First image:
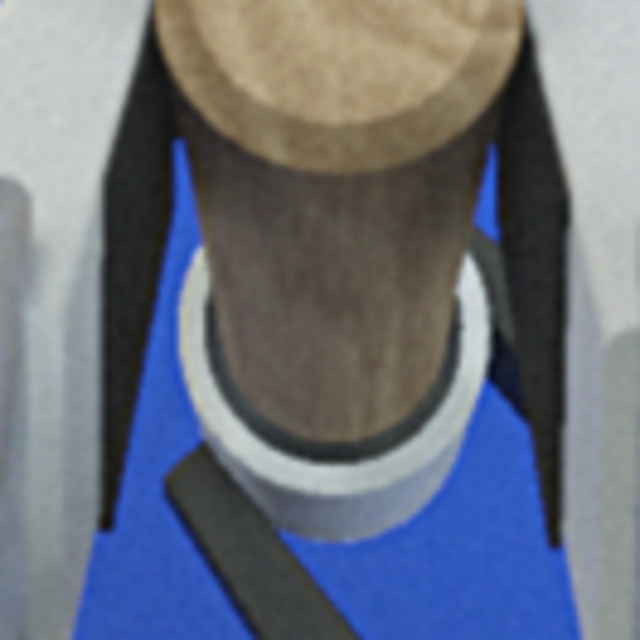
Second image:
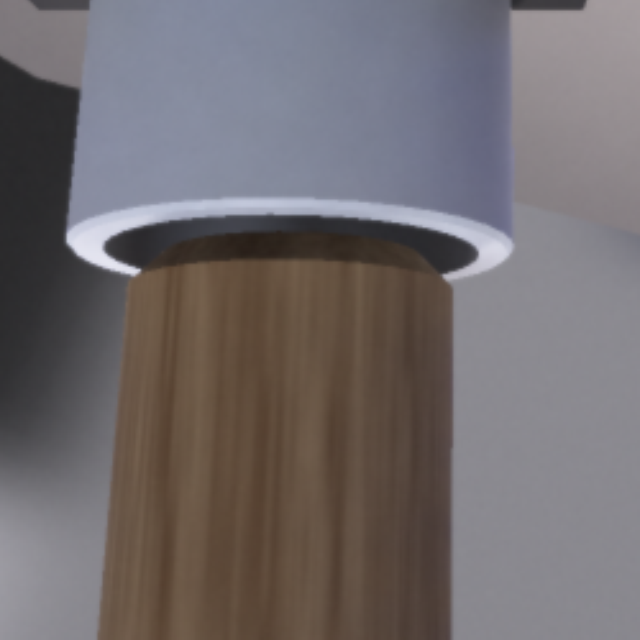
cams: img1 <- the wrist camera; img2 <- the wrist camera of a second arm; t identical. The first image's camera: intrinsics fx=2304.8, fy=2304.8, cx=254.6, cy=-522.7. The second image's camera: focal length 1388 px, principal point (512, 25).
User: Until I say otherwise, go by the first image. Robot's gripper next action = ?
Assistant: It's lined up and straight, so push it straight in.
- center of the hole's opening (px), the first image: (333, 325)
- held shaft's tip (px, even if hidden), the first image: (333, 325)
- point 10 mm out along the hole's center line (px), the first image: (333, 302)
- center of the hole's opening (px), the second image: (294, 255)
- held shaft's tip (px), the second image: (294, 257)
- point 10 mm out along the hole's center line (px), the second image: (287, 421)
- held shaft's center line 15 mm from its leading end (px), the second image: (283, 512)
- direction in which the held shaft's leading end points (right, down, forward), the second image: [-0.01, -0.94, 0.35]
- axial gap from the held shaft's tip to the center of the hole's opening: 0.2 mm
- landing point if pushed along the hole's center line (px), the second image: (294, 255)
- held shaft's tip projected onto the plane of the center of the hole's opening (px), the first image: (333, 325)
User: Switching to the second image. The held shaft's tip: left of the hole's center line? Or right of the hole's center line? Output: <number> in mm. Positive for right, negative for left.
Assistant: 0.0
